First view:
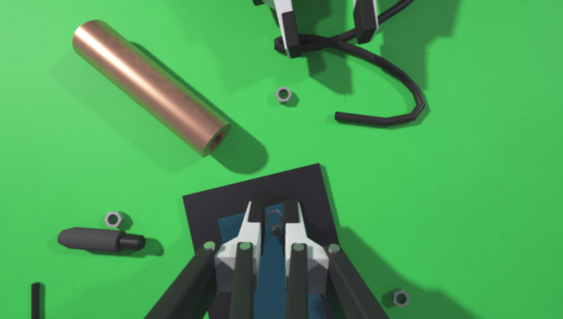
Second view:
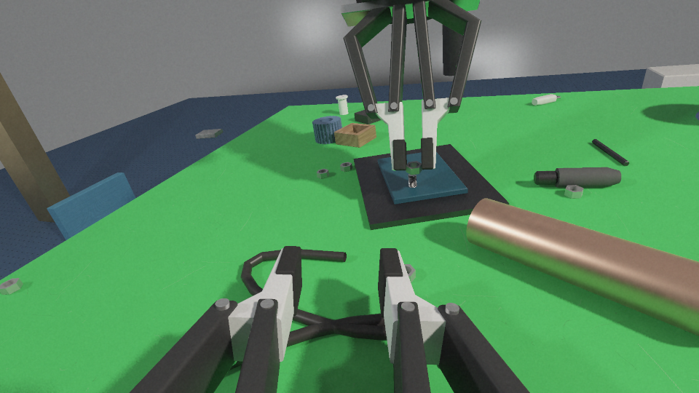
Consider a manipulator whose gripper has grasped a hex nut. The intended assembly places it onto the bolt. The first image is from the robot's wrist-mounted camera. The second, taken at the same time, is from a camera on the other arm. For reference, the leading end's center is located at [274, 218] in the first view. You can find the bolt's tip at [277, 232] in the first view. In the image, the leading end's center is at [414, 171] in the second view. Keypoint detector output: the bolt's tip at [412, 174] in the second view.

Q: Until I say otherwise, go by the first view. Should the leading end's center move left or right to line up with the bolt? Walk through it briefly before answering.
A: Leading end at [274, 218], bolt at [277, 232]
Gap along the axis ≈ 6.9 mm
Pushed straight on, it lands at [274, 216]
Its miss has a component of 2.8 px left
Scale that way ≈ 1.66 px/mm
Offset = 2.8 / 1.66 = 1.7 mm
So: right
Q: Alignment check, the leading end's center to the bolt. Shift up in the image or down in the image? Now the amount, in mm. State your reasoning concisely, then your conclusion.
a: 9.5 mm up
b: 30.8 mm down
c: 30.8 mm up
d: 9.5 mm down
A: Leading end at [274, 218], bolt at [277, 232]
Gap along the axis ≈ 6.9 mm
Pushed straight on, it lands at [274, 216]
Its miss has a component of 16.1 px up in the image
Scale that way ≈ 1.69 px/mm
Offset = 16.1 / 1.69 = 9.5 mm
So: d
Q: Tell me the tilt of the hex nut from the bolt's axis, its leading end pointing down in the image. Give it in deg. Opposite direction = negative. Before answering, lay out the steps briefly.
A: Leading end at [274, 218]
10 mm back along its center line: [273, 218]
If it were straight, that would be at [273, 220]
The difference has a component of 2.0 px up in the image
At about 1.86 px/mm, that's 2.0 / 1.86 = 1.1 mm
Its rear end leans asin(1.1 / 10) = 6° that way, so its leading end points down in the image
So: 6
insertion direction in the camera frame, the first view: [-0.01, 0.07, 1.00]
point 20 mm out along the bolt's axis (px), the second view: [410, 148]
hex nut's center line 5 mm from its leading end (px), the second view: [413, 164]
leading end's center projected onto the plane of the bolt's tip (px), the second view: [414, 180]
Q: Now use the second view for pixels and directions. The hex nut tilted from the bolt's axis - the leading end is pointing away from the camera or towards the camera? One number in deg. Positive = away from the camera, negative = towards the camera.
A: 6
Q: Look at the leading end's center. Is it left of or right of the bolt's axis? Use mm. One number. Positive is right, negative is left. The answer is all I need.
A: 1.5
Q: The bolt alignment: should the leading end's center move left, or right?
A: left
